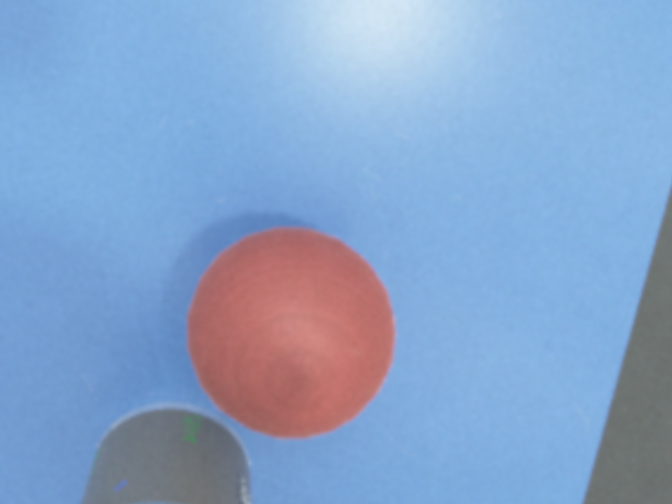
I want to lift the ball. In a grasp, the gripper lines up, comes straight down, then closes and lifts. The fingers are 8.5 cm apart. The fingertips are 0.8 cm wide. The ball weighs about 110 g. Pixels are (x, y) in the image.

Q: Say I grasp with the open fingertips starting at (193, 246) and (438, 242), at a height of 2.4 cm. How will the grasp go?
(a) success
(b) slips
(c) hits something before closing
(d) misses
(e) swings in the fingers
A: b
